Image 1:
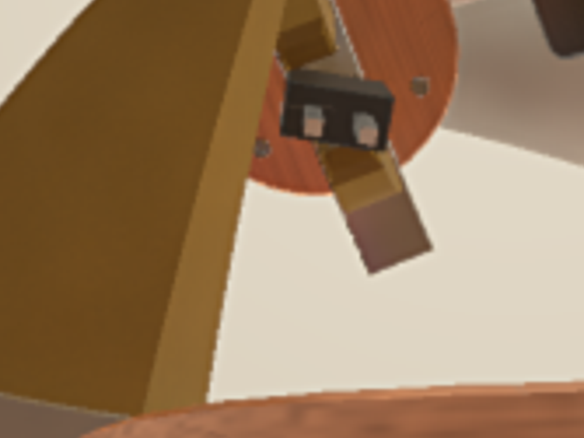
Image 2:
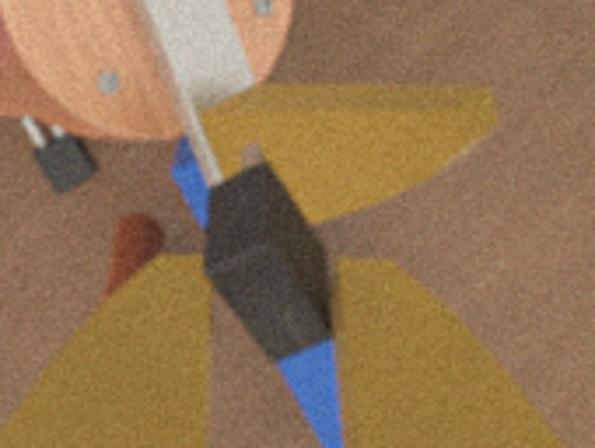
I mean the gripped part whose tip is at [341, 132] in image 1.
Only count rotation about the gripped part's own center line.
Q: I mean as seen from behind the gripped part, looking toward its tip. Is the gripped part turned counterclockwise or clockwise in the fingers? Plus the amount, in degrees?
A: 31° counterclockwise
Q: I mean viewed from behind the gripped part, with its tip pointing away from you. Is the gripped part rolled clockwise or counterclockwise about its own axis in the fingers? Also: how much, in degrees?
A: 31° counterclockwise
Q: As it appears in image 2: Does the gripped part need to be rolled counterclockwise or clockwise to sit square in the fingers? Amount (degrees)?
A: 31° clockwise
